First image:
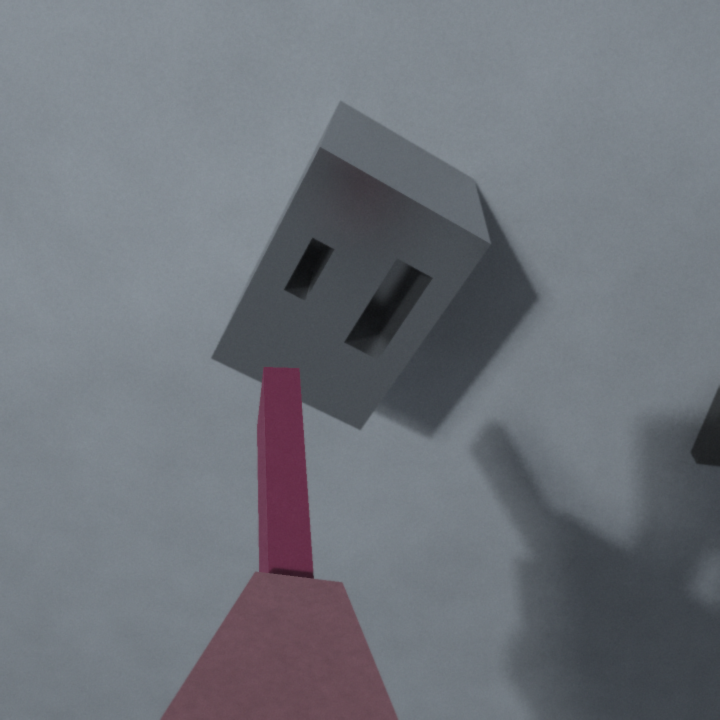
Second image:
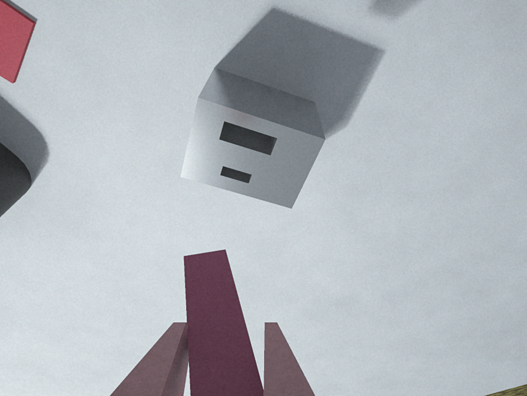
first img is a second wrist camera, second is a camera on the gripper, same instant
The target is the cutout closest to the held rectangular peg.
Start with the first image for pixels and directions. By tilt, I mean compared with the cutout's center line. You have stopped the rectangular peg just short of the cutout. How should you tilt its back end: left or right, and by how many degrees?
Left, 14°

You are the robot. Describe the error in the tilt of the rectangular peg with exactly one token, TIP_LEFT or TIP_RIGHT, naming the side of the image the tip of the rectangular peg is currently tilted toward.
TIP_LEFT

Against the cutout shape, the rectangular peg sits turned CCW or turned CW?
CCW

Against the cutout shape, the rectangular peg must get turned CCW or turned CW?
CW

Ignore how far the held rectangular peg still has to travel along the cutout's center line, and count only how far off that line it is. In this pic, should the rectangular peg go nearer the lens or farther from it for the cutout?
Farther

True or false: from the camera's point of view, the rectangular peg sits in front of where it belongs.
True

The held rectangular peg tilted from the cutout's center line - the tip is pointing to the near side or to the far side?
Near side
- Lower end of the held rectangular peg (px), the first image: (277, 398)
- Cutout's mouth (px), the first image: (308, 269)
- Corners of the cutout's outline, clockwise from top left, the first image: (312, 237), (334, 249), (305, 300), (283, 289)
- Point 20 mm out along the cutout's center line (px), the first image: (293, 320)
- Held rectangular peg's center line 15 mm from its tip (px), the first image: (281, 505)
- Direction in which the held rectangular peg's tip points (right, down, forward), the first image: [-0.11, -0.75, 0.65]
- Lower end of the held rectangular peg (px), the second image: (205, 258)
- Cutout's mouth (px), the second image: (235, 174)
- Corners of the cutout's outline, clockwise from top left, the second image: (222, 165), (251, 174), (248, 183), (220, 175)
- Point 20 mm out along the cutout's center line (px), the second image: (230, 204)
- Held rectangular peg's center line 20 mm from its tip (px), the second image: (213, 305)
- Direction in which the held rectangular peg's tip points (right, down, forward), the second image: [-0.24, -0.37, 0.90]
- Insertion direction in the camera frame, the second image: [0.03, -0.58, 0.81]
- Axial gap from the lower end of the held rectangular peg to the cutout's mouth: 4.8 cm
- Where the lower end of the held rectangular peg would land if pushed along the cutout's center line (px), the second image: (225, 171)
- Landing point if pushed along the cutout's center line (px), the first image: (320, 251)

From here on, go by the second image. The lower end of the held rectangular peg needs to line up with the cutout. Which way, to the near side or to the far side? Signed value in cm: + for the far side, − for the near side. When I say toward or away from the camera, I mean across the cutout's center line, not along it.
0.1

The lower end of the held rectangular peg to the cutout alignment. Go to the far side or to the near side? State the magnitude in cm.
0.1 cm to the far side
